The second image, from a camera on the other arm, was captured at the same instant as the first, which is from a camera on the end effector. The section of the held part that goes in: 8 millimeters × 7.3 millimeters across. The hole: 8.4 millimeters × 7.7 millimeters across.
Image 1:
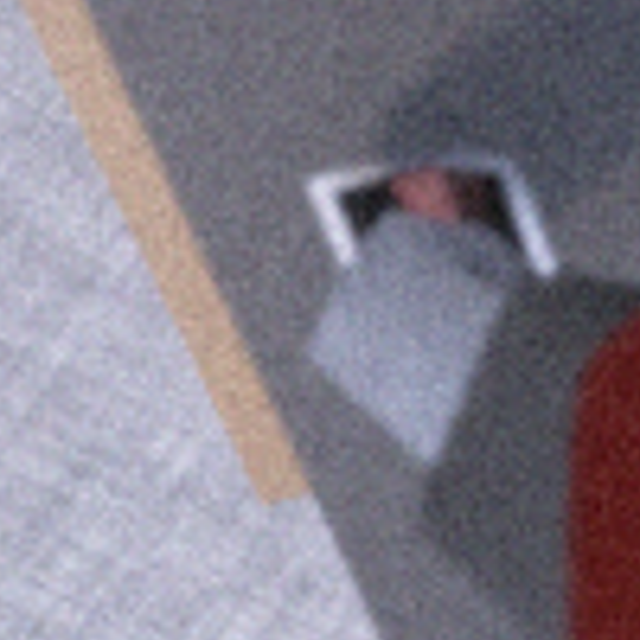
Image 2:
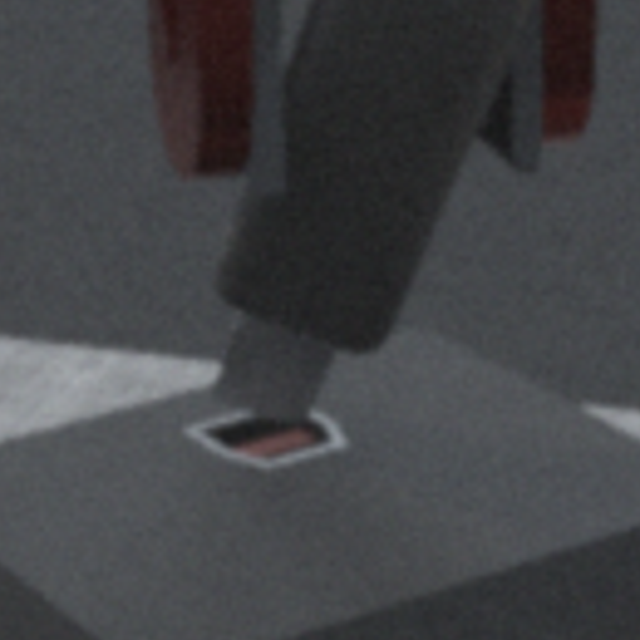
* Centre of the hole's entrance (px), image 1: (438, 240)
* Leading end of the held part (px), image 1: (405, 290)
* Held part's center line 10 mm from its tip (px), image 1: (528, 394)
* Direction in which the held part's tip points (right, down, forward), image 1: [-0.53, -0.48, 0.70]
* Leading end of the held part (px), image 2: (269, 376)
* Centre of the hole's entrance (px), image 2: (272, 435)
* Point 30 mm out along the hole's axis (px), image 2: (264, 43)
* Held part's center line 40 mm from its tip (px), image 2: (414, 13)
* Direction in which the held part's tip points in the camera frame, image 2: [-0.20, 0.70, 0.69]
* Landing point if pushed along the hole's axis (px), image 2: (270, 427)
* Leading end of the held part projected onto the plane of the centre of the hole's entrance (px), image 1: (407, 235)

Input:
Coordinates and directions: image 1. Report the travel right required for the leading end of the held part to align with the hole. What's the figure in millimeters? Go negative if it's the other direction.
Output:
1.4

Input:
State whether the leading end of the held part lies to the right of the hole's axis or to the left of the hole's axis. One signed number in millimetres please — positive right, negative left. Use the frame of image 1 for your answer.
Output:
-1.4

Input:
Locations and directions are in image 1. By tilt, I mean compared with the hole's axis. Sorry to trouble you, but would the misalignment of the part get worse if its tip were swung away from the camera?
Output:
Yes

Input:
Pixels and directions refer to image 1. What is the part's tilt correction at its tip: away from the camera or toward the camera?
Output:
The tip needs 8° toward the camera.

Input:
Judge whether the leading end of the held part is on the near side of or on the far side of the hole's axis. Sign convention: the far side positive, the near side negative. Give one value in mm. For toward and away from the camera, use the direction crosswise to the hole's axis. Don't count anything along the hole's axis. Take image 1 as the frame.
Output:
-0.2

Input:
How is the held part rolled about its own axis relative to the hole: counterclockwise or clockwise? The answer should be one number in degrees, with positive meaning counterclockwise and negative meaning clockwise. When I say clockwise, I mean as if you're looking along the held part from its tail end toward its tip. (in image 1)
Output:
44

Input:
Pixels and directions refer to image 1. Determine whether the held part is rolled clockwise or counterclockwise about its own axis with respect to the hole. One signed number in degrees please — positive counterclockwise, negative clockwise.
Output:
44

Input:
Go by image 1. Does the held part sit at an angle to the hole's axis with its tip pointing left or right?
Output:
Left

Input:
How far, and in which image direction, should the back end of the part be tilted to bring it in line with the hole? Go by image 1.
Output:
32° to the left

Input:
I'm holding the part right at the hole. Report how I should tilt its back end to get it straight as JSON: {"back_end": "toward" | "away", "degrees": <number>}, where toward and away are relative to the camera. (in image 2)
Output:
{"back_end": "away", "degrees": 31}
